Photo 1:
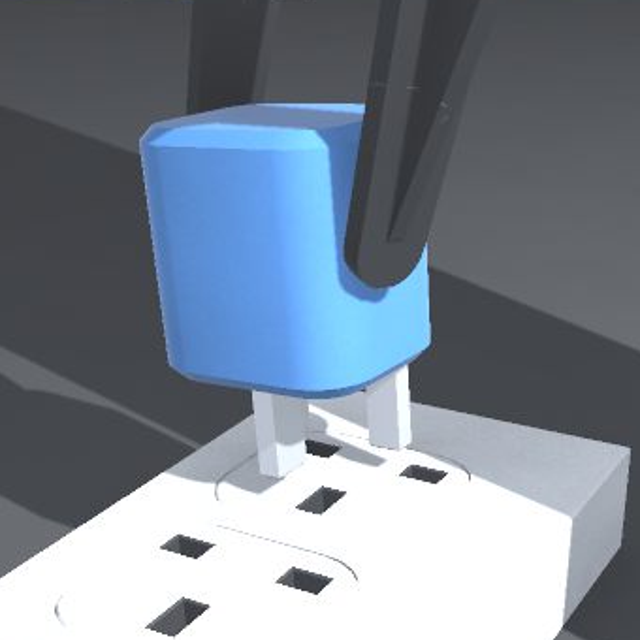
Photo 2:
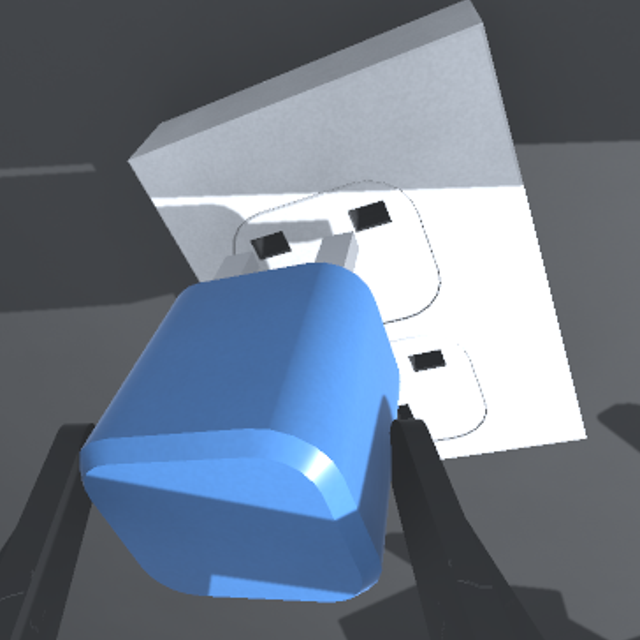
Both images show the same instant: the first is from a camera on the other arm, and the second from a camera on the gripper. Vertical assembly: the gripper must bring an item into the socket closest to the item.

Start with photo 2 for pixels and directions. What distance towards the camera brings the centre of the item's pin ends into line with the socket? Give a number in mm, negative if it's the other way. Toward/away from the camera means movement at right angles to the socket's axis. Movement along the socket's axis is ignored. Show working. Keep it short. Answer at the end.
Photo 2: tip at (305, 288), socket at (335, 267)
Photo 1: tip at (309, 455), socket at (343, 482)
Let g be the gap along the axis, d the offset away from photo 2's camera, and s the offset to the right in photo 2
s ≈ -5.5 mm
In photo 2 it looks 5.1 mm out along the axis: 0.57 g + 0.82 d + 0.03 s = 5.1
In photo 1 it looks 5.0 mm out along the axis: 0.89 g - 0.23 d - 0.4 s = 5.0
Solving: g = 4.1 mm, d = 3.6 mm
=> 3.6

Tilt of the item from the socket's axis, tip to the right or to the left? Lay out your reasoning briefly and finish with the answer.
Tip at (305, 288)
50 mm back along its center line: (236, 489)
If it were straight, that would be at (264, 495)
The difference has a component of 28.7 px to the left
At about 6.96 px/mm, that's 28.7 / 6.96 = 4.1 mm
Its back end leans asin(4.1 / 50) = 5° that way, so its tip points to the right
=> Right

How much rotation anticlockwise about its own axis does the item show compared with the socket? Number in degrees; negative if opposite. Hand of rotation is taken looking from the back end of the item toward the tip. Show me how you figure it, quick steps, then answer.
Across its tip, its midline runs from (246, 298) to (370, 277)
Matched to the socket, that would run from (247, 301) to (368, 274)
So it's rolled about 3° clockwise
=> -3
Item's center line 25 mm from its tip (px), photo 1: (297, 316)
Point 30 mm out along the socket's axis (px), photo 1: (339, 319)
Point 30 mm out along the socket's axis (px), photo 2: (321, 366)
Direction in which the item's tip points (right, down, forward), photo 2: [0.23, -0.54, 0.81]
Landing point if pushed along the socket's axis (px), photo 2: (307, 277)
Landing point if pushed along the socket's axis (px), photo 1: (309, 475)

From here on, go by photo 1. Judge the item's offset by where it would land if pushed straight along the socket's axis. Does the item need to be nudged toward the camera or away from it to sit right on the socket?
Toward it
